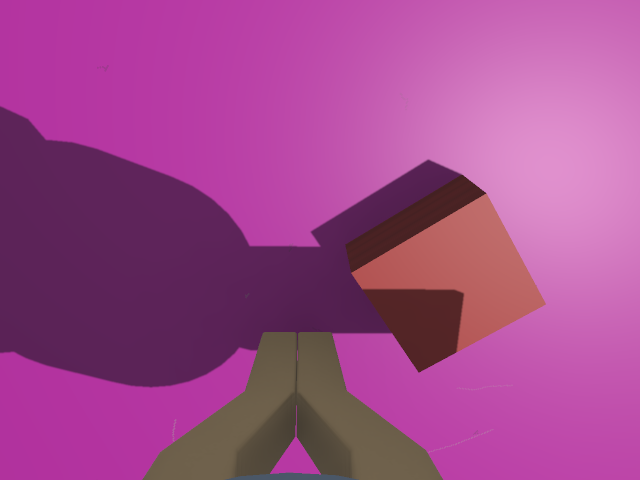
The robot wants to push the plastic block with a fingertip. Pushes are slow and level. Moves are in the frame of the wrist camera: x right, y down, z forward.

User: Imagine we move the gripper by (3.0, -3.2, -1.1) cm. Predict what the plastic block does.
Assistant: It slides, and turns clockwise by about 45° (seen from above).
